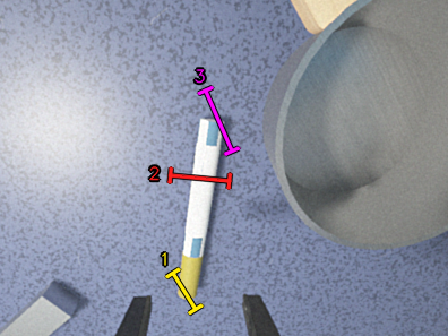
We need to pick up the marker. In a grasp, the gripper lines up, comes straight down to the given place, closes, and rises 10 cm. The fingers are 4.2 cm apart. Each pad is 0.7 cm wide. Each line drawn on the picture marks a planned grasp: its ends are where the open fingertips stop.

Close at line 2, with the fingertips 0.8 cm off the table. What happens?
It's held firmly, and lifts cleanly.
